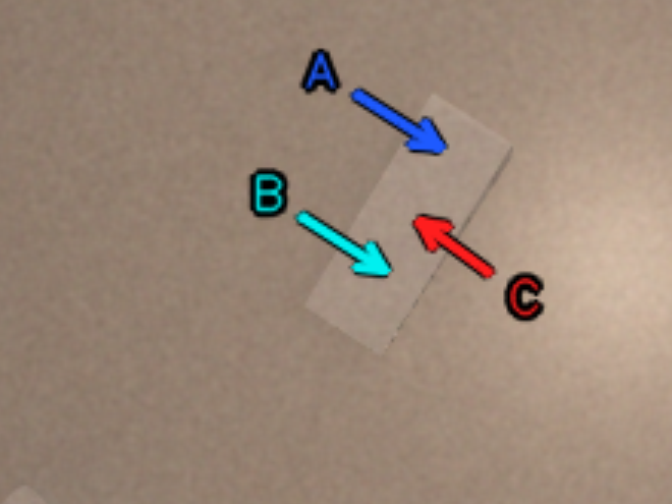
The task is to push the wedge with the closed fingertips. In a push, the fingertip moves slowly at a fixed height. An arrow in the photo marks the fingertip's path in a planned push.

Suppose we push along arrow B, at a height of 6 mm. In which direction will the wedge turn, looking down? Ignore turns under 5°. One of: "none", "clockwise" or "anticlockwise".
anticlockwise
